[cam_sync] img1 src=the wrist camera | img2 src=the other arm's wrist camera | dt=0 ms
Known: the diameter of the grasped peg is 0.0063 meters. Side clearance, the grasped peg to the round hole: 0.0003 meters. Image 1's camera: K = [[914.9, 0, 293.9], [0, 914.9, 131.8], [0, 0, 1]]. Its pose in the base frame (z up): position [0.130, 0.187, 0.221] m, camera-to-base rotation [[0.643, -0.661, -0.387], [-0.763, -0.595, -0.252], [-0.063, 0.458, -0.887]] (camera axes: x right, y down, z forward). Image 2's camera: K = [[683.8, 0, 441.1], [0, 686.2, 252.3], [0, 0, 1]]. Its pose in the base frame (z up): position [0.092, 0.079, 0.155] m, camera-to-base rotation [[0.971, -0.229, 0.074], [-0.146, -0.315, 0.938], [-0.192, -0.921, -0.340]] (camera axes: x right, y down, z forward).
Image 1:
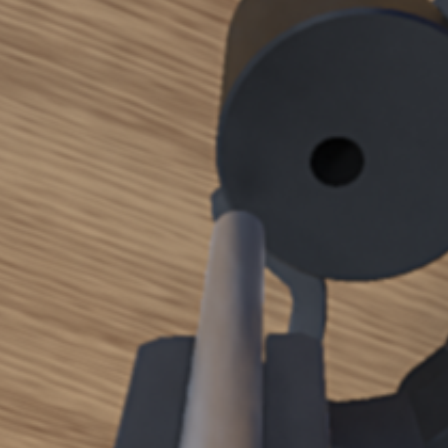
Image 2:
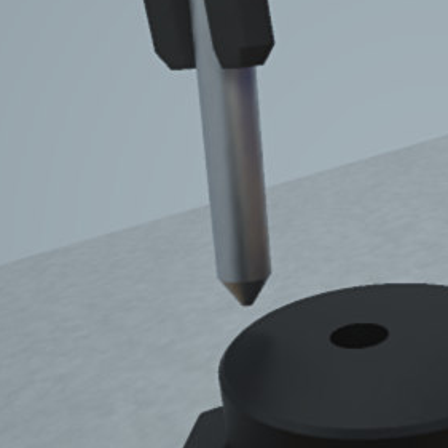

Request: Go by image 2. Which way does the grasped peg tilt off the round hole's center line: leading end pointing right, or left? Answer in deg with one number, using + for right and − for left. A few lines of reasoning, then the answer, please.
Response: Leading end at (247, 304)
20 mm back along its center line: (232, 135)
If it were straight, that would be at (224, 137)
The difference has a component of 7.3 px right
At about 9.34 px/mm, that's 7.3 / 9.34 = 0.8 mm
Its tail end leans asin(0.8 / 20) = 2° that way, so its leading end points left
=> -2

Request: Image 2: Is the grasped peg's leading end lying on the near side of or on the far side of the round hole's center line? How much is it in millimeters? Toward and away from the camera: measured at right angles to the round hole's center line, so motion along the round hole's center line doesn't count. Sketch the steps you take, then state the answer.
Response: Image 2: leading end at (247, 304), round hole at (359, 335)
Image 1: leading end at (239, 223), round hole at (337, 161)
Let g be the gap along the axis, d the offset away from image 2's camera, and s the offset to the right in image 2
s ≈ -12.5 mm
In image 2 it looks 4.9 mm out along the axis: 0.9 g + 0.43 d + 0.04 s = 4.9
In image 1 it looks 4.7 mm out along the axis: 0.39 g - 0.69 d - 0.61 s = 4.7
Solving: g = 3.1 mm, d = 6.0 mm
=> far side, 6.0 mm

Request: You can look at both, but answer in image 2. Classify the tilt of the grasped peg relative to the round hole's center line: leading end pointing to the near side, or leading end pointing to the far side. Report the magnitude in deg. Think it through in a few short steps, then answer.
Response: If it were straight, the grasped peg would be seen about 68° from end-on
It's seen about 71° from end-on
Its tail end leans 71 - 68 = 3° to the far side, so its leading end points to the near side
=> near side, 3°

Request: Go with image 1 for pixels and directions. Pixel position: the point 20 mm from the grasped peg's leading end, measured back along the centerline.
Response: (233, 298)

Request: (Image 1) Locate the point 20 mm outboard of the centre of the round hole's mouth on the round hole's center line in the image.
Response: (353, 234)

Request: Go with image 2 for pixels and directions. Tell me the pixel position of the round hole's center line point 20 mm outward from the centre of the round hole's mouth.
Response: (346, 166)

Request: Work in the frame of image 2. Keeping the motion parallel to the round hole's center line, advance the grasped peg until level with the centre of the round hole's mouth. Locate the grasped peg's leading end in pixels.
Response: (250, 327)

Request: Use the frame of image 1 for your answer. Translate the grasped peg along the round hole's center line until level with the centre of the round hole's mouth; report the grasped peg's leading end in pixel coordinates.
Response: (239, 212)
